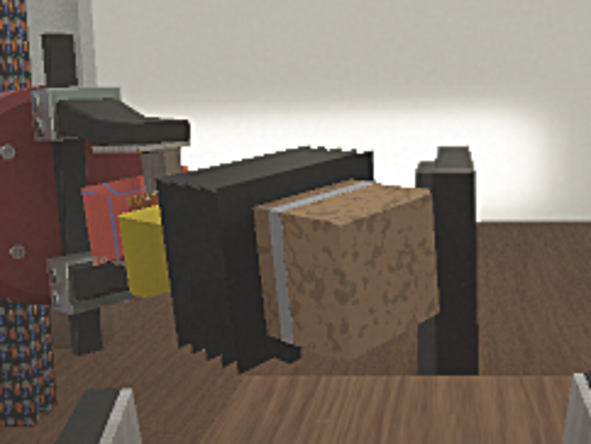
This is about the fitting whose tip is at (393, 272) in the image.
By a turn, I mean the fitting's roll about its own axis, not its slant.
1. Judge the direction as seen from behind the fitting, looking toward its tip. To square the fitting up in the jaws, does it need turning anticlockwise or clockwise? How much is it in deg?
anticlockwise, 5.0°

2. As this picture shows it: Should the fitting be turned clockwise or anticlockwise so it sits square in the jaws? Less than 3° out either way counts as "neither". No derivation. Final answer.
clockwise
